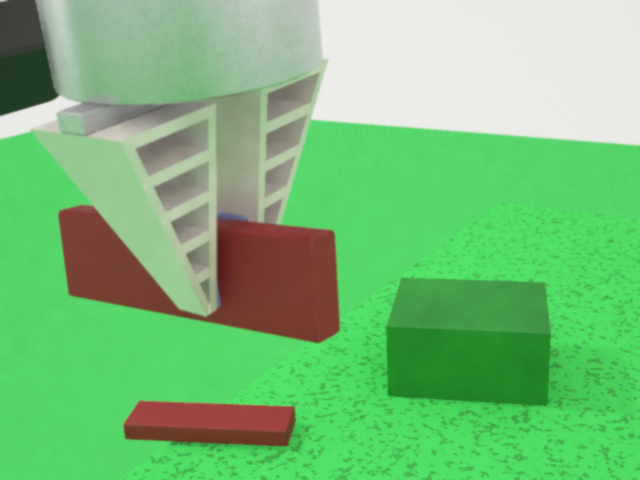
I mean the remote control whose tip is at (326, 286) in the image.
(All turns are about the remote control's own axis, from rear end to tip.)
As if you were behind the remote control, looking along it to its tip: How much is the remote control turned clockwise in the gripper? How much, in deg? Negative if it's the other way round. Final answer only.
-9
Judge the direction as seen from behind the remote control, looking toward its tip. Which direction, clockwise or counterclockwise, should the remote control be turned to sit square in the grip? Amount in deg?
Clockwise, 9°
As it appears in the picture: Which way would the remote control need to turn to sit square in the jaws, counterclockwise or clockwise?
Counterclockwise
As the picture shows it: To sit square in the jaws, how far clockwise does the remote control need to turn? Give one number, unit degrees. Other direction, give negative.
-9
